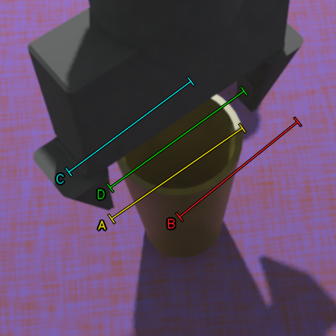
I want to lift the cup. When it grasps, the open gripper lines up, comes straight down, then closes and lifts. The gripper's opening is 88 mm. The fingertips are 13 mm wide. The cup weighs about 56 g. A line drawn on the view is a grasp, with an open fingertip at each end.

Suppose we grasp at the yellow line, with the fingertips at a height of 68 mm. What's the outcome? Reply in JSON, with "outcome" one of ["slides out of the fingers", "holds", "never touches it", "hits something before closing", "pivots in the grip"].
{"outcome": "holds"}
